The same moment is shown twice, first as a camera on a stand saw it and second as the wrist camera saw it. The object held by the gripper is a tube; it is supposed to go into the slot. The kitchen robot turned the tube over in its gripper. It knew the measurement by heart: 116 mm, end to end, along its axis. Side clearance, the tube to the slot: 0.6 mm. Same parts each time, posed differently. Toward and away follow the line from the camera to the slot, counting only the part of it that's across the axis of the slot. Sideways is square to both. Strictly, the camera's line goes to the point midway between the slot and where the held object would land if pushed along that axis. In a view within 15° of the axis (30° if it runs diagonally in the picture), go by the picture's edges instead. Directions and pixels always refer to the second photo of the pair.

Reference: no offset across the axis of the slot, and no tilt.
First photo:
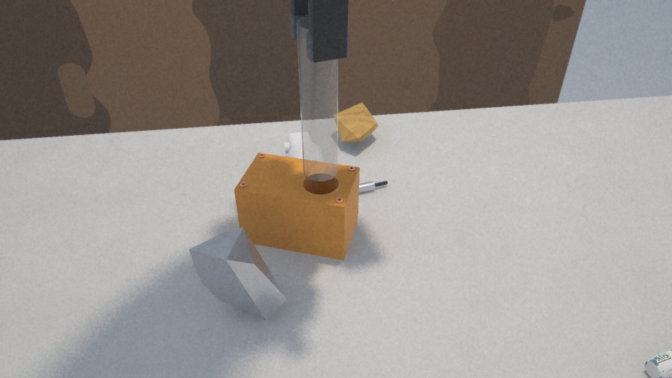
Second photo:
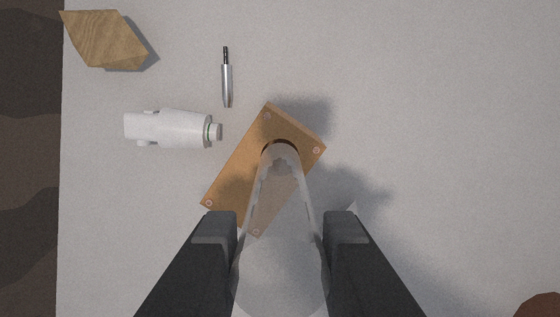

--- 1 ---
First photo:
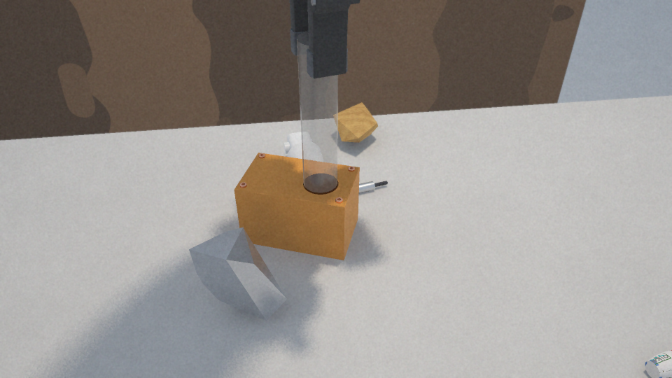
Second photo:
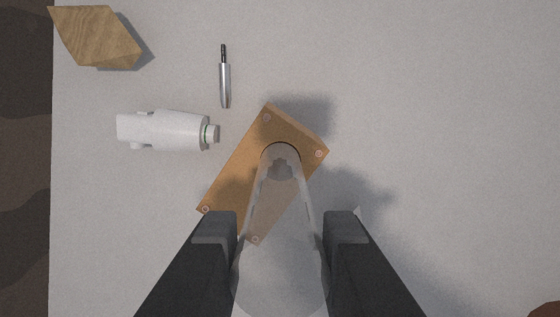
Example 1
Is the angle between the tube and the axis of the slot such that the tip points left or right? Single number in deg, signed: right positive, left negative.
0

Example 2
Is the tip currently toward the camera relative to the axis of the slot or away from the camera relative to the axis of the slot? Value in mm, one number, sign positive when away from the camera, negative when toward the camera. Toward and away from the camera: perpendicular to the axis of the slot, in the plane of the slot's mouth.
0

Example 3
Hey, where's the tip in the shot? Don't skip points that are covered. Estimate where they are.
(280, 161)

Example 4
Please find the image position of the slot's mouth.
(280, 161)

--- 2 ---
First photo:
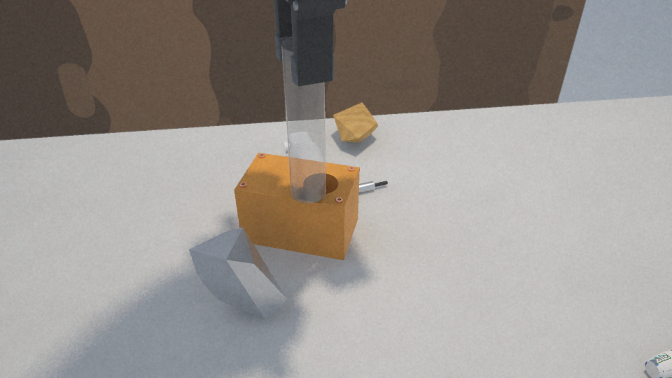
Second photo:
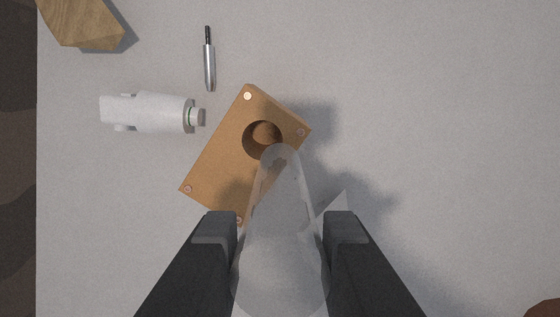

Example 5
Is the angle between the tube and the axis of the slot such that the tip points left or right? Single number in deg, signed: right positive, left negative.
0

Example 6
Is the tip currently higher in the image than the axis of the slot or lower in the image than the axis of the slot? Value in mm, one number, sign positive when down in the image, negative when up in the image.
14

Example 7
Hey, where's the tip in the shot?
(280, 161)

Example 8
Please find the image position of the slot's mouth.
(262, 140)

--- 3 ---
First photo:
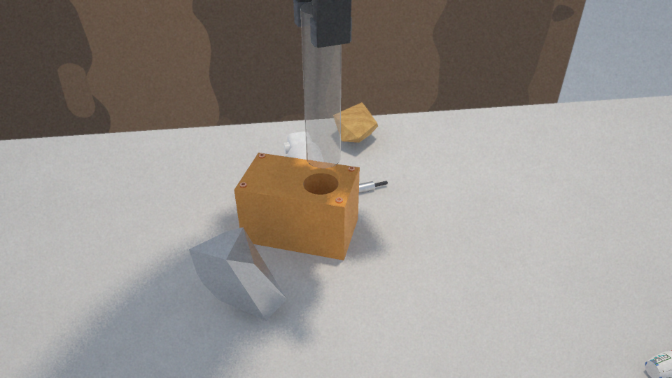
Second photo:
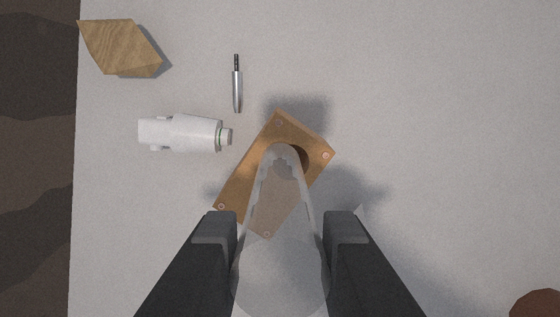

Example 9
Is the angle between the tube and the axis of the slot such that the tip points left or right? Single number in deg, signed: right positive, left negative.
0

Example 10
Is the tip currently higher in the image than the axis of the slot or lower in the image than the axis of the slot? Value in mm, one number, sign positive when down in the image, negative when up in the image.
-5

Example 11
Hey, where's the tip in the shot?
(280, 161)

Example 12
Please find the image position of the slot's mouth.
(290, 162)

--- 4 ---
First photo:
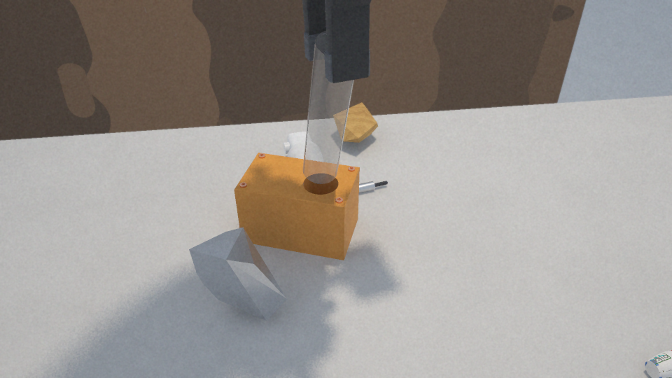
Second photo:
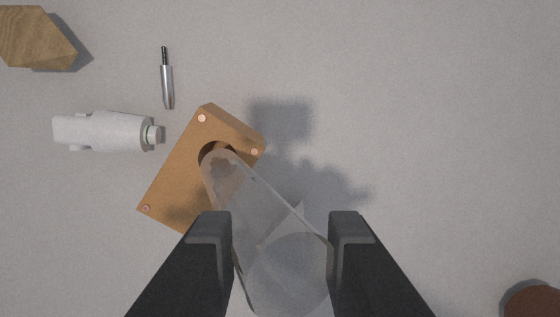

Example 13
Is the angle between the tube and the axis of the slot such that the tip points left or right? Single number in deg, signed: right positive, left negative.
-14

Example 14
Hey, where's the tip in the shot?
(220, 168)

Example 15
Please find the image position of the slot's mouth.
(218, 159)

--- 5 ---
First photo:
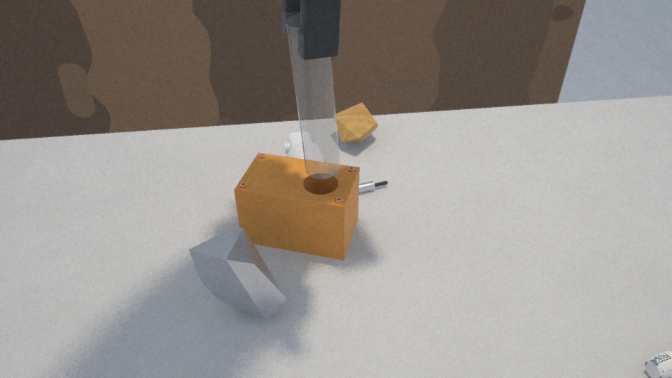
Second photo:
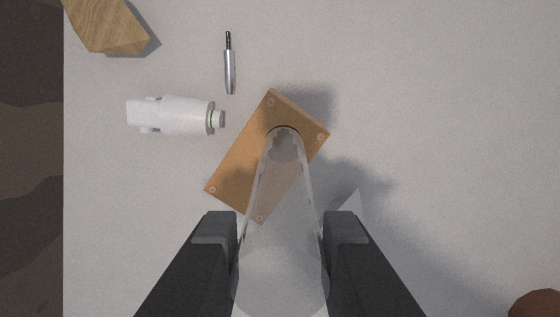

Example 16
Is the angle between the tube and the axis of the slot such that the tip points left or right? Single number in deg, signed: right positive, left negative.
1

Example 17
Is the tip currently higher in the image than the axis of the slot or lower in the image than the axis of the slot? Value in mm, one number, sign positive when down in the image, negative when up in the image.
-2

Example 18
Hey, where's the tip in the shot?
(283, 146)

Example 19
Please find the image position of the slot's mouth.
(283, 144)
